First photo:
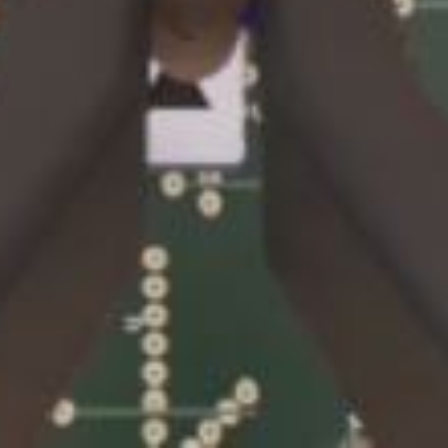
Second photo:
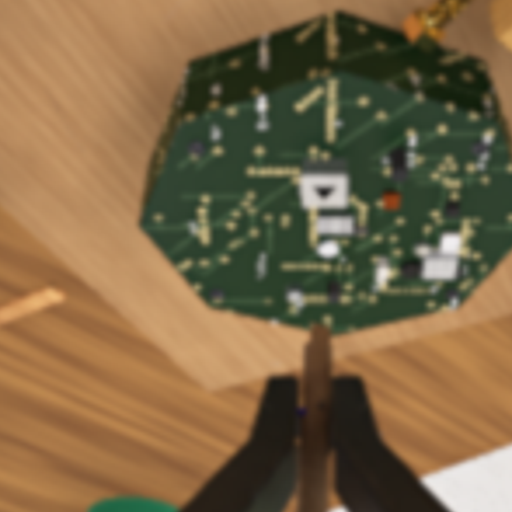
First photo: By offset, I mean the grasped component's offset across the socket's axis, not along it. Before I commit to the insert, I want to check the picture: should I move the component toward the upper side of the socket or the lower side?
Move it toward the upper side in the picture.
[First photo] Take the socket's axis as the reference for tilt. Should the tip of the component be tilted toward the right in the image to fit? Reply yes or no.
yes
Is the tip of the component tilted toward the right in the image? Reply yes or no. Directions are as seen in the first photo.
no
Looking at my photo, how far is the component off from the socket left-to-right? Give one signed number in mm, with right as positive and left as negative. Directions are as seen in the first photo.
+1.5 mm
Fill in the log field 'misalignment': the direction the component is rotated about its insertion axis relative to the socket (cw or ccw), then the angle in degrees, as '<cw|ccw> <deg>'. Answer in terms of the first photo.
cw 20
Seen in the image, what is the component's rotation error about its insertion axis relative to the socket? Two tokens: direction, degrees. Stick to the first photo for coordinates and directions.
clockwise 20
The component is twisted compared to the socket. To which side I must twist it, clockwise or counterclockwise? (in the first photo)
Counterclockwise
